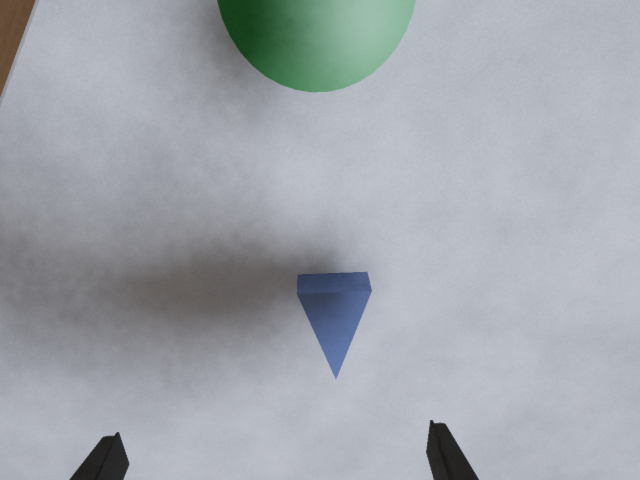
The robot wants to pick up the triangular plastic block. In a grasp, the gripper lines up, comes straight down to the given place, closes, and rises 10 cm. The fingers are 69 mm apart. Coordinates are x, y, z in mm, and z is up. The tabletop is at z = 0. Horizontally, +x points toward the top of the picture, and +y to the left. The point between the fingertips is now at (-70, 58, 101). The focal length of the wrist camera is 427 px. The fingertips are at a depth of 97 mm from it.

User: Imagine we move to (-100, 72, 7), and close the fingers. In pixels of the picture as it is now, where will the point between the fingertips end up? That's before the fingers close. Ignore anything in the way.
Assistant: (262, 307)

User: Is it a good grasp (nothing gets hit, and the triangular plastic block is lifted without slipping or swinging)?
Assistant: No.
